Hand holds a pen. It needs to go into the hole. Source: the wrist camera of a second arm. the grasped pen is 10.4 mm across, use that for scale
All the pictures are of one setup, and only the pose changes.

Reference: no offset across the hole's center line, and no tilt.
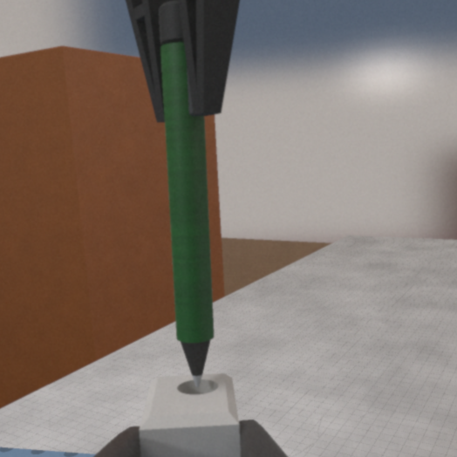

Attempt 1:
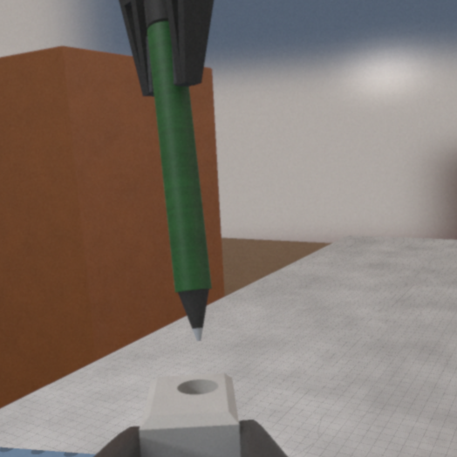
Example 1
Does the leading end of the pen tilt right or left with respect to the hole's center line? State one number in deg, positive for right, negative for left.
3.5
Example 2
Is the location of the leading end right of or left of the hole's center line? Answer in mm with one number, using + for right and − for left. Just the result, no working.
1
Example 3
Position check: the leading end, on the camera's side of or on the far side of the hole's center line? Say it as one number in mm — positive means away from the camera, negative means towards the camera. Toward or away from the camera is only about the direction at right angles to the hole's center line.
1
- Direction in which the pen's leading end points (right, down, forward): [0.11, 0.99, -0.09]
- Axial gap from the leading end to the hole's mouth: 13 mm

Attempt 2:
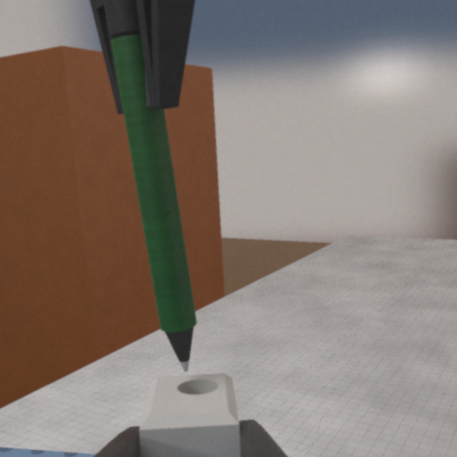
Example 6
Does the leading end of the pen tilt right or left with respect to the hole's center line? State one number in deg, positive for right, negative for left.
5.7
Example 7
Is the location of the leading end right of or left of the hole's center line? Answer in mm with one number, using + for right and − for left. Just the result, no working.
-3
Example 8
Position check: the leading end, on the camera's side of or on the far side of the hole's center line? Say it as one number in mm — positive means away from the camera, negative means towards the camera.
6
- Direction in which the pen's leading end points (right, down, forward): [0.13, 0.96, 0.24]
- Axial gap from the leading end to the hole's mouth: 3 mm

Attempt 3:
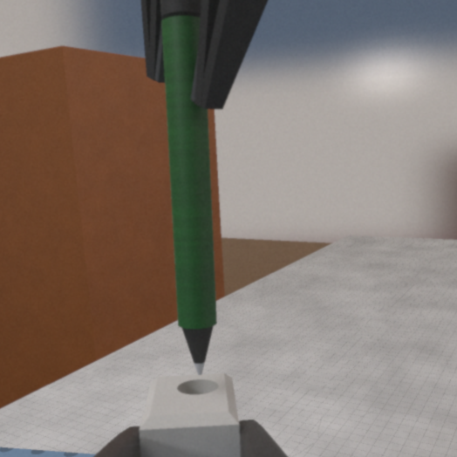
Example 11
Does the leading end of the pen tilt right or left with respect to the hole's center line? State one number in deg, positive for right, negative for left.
0.0
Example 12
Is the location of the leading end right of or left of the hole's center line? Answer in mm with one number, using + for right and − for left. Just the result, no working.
1
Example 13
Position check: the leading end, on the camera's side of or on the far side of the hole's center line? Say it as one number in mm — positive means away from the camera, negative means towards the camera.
-5
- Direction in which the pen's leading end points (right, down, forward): [0.04, 0.99, 0.15]
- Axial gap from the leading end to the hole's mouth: 5 mm

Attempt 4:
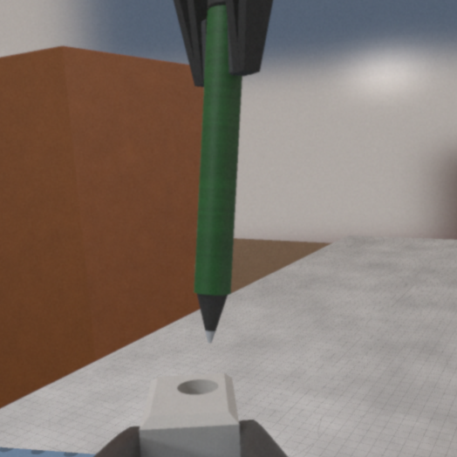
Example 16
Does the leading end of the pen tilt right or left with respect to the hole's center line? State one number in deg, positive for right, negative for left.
-5.5
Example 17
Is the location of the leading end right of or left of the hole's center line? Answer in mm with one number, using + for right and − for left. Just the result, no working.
4
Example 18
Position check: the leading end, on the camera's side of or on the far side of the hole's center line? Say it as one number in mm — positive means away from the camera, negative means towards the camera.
2
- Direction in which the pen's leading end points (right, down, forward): [-0.05, 1.00, 0.06]
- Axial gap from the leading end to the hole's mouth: 12 mm
